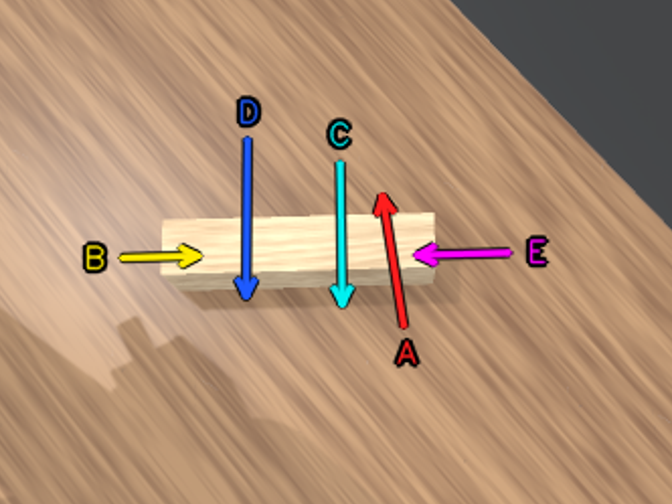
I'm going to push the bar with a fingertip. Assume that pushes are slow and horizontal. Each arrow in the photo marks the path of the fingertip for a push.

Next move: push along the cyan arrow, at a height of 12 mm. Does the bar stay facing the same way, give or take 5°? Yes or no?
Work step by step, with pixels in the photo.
The push goes from (340, 163) to (342, 304).
In the photo, it goes mostly down.
The center of mass is at (302, 253).
The push's line passes right of the center of mass.
Pushing down, right of the center of mass, turns it clockwise.
Answer: No
